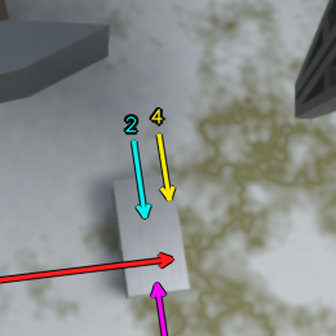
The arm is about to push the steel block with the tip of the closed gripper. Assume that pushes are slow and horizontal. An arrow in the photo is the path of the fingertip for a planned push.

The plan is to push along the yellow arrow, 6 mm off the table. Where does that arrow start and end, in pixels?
From (159, 135) to (169, 198)

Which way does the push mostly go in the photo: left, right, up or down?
down

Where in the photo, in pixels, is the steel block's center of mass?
(148, 238)

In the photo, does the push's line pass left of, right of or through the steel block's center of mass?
Right of it

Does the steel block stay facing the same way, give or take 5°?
No
